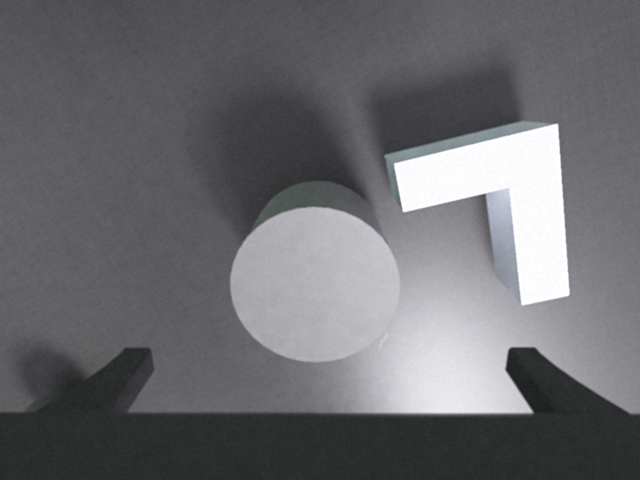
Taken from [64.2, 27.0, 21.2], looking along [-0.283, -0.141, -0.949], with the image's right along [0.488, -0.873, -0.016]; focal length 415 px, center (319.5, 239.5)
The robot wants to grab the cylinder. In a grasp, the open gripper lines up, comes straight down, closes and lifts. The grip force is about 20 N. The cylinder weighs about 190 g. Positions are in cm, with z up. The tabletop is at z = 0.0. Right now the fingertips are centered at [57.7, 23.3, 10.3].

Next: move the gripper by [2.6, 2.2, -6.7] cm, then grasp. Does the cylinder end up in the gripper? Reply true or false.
false

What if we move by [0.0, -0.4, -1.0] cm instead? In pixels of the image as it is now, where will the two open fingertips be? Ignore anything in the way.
[178, 346] and [505, 345]

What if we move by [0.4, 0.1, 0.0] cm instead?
[153, 348] and [509, 348]

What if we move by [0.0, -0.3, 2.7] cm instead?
[121, 429] and [562, 431]

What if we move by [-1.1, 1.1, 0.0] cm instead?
[108, 371] and [455, 371]

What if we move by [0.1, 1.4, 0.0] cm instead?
[113, 336] and [471, 336]

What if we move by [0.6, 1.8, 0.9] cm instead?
[87, 333] and [480, 332]
